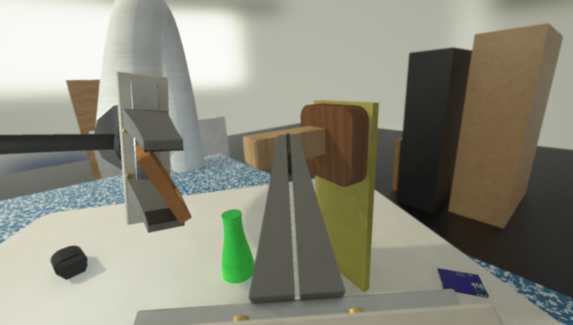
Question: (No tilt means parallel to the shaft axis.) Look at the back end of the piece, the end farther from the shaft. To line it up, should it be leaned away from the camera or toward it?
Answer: Toward it

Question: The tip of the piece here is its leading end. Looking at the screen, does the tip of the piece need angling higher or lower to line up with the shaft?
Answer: Lower

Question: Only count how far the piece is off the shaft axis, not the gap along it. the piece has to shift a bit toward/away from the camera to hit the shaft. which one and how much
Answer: away, 6.9 mm

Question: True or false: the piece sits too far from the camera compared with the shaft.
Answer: False

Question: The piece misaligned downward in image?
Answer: Yes

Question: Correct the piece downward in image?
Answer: No
